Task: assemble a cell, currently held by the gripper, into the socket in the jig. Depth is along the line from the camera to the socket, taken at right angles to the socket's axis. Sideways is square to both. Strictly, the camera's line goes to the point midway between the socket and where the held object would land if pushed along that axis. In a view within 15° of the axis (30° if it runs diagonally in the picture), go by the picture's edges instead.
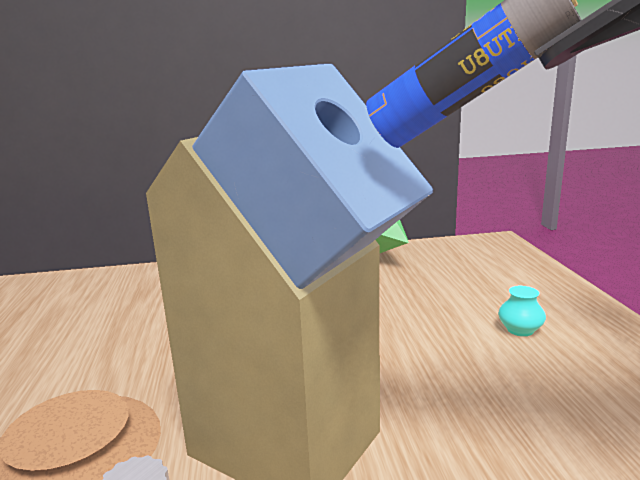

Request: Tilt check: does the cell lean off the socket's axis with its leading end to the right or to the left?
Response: left
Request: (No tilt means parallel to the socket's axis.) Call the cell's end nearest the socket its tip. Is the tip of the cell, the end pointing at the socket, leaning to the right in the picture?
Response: No
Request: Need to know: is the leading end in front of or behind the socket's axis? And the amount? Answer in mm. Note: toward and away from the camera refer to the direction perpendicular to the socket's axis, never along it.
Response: 8.4 mm in front
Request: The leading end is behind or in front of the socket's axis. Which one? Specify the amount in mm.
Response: 8.4 mm in front
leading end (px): (383, 124)
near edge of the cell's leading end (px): (377, 132)
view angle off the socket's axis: 63°
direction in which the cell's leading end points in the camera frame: [-0.73, 0.43, 0.52]
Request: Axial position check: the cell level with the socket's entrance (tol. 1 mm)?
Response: no
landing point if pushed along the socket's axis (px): (356, 151)
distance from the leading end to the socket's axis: 15.5 mm
